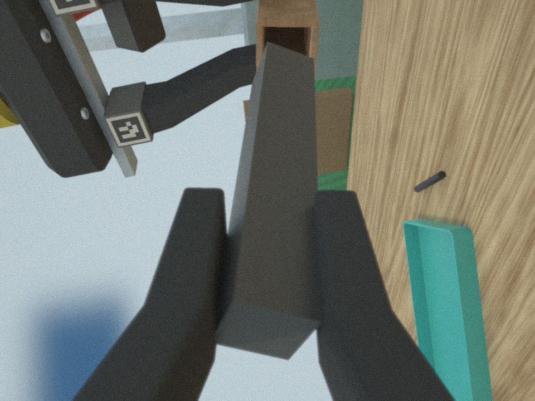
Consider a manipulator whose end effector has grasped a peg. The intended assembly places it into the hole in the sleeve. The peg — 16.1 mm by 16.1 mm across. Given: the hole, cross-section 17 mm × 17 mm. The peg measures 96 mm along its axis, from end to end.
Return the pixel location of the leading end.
[282, 71]
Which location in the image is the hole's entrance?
[286, 50]
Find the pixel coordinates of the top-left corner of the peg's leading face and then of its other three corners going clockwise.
[267, 41], [313, 58], [295, 98], [252, 83]
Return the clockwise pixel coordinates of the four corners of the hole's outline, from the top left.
[263, 27], [311, 28], [308, 72], [263, 71]
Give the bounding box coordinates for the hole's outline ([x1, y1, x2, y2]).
[263, 27, 311, 72]
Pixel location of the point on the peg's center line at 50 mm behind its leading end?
[275, 168]
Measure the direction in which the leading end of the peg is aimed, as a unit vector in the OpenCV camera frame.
[0.06, -0.70, 0.71]
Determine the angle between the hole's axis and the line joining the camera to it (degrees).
24 deg
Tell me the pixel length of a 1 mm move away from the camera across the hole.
2.6
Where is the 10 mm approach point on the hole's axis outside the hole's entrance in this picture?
[287, 62]
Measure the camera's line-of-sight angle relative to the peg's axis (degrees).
28 deg
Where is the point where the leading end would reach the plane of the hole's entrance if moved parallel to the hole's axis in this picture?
[281, 48]
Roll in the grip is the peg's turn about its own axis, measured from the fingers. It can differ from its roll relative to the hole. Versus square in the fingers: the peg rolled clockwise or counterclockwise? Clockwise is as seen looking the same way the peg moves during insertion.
clockwise
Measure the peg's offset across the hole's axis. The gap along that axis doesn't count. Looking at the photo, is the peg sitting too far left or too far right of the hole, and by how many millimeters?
Too far left, 1.8 mm
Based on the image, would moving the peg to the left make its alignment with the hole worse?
Yes
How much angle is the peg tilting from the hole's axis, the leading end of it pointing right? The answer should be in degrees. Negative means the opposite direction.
3
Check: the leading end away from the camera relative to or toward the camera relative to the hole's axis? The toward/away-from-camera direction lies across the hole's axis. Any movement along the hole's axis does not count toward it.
toward
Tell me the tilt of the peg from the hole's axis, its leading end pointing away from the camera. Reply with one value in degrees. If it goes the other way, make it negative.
-2
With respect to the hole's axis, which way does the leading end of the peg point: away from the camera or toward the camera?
toward
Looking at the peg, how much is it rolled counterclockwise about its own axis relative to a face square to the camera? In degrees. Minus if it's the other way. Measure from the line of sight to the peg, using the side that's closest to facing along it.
-17
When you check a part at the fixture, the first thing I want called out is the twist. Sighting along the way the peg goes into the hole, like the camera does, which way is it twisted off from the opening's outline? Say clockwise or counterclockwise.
clockwise
